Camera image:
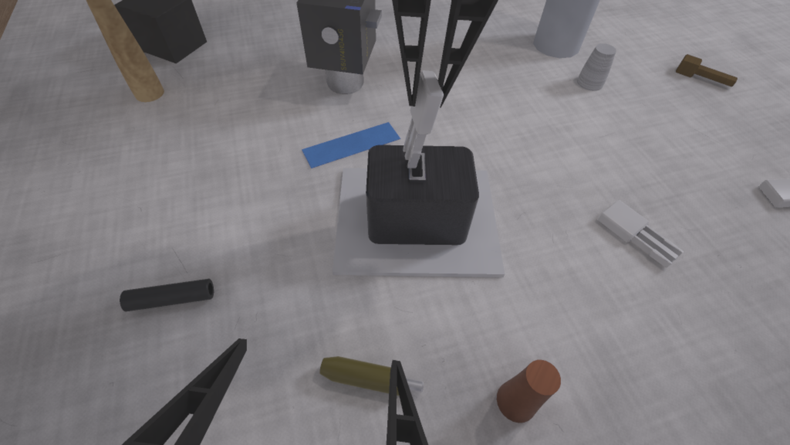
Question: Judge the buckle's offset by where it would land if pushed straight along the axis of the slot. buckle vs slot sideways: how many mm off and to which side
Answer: 4.6 mm, left
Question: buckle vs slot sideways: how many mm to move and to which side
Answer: 4.6 mm, right
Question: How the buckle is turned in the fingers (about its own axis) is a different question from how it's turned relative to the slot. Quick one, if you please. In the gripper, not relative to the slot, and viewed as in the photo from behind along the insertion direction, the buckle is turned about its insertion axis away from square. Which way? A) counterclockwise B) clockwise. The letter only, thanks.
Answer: A
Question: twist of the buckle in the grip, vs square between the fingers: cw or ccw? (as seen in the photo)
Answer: ccw
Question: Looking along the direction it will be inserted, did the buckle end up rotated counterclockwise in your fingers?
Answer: Yes
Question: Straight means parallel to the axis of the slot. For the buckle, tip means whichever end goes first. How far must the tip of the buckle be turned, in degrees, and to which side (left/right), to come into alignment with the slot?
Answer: 10 degrees, right
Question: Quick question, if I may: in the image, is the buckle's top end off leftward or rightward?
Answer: It is off 10° rightward.
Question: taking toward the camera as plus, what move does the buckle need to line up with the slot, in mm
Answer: +2.9 mm
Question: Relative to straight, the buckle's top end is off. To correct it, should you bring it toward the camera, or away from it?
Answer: toward
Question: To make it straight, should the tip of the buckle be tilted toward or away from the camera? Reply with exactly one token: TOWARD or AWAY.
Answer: AWAY
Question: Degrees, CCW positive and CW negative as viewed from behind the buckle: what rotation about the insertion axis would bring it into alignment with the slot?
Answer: -10°
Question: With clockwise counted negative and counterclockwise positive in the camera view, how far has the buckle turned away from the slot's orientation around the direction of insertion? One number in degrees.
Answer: +10°
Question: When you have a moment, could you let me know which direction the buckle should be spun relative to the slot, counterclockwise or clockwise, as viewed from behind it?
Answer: Clockwise
